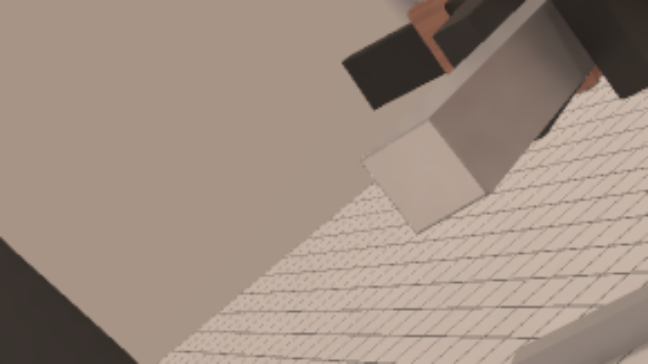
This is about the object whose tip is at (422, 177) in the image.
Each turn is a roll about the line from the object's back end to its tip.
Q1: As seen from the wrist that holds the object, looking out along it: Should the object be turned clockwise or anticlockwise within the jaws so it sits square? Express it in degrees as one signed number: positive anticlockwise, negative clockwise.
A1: 5
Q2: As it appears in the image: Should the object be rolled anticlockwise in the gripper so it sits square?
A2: No
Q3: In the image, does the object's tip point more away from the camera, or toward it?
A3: Toward
